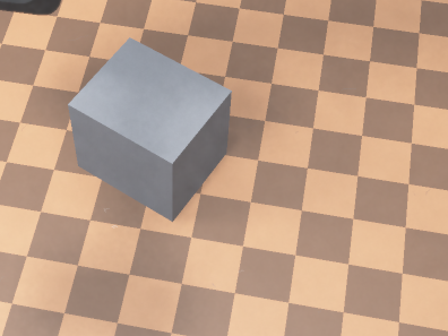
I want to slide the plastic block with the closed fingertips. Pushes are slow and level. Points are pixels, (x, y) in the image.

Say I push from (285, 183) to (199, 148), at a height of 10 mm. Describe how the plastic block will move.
It slides, and turns counterclockwise by about 15° (seen from above).
